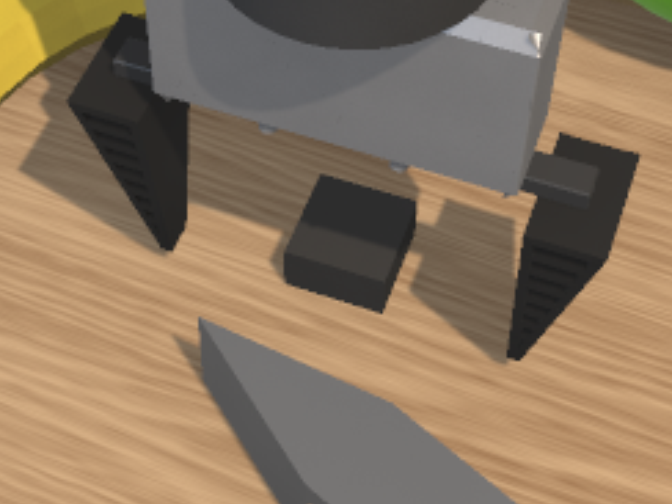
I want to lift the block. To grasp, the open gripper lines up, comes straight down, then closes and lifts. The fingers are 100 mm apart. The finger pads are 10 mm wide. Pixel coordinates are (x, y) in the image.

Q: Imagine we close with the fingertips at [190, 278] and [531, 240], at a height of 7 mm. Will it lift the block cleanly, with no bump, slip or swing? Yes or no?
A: Yes
